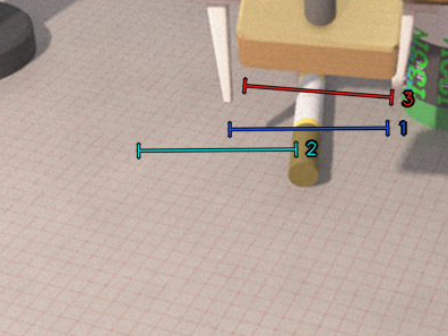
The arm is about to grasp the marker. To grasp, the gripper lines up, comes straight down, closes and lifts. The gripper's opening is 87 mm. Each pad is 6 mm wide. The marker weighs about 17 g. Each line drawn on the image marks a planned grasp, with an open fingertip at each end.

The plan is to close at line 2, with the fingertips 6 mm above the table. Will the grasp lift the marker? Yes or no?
No
